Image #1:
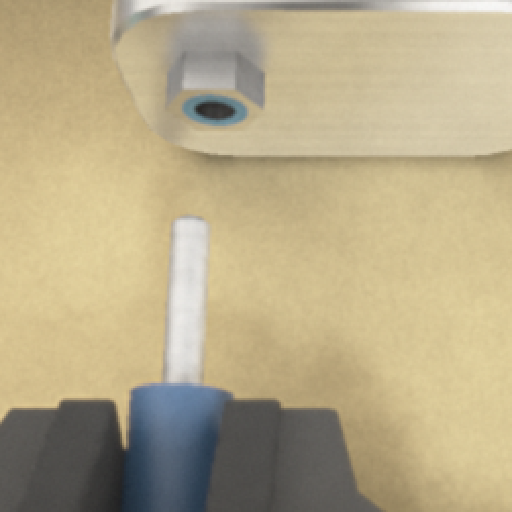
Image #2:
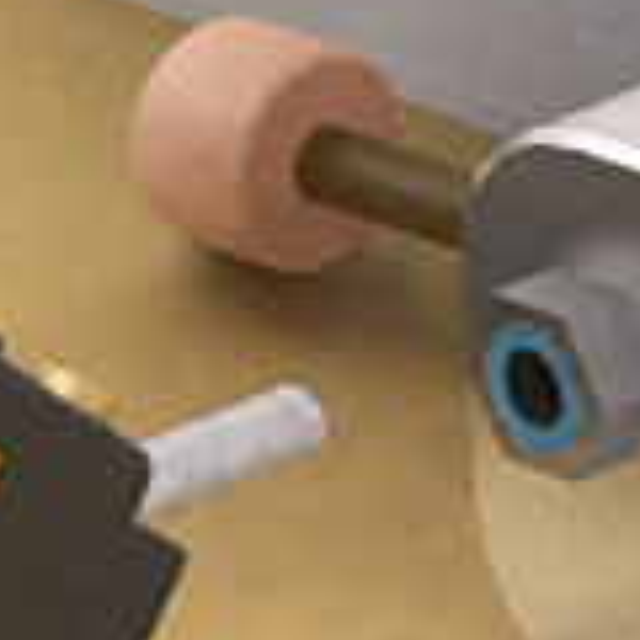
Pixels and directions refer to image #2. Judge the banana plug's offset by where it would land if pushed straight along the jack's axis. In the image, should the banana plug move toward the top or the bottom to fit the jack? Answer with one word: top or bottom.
bottom
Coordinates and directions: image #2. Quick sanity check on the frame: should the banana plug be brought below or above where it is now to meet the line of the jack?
Below
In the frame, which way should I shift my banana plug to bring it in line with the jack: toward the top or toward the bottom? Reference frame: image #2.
bottom
